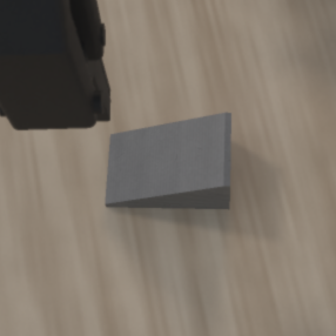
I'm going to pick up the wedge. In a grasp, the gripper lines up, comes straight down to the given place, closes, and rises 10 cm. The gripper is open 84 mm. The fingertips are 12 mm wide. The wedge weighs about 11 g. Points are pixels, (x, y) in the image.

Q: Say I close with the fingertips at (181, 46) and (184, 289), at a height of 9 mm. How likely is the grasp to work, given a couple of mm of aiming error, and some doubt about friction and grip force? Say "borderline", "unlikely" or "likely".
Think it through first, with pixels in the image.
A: Way in: clear.
The fingers overlap it by 9 mm from their tips.
Width at the pads: 24 mm
Once gripped, the pads press on it head-on.
Weight: about 11 g
Center of mass: (183, 164), 0 mm horizontally from the middle of where it's gripped
The pads can hold that.
Answer: likely
